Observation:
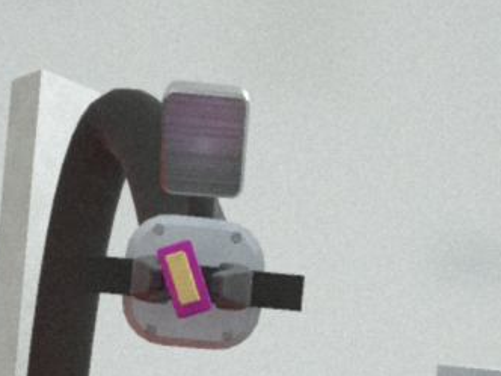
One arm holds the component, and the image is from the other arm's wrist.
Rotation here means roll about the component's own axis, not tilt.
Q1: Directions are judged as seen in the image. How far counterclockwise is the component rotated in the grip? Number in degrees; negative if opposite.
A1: +23

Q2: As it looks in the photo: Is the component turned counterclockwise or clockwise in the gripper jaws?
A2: counterclockwise

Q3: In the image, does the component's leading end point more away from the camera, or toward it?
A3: toward
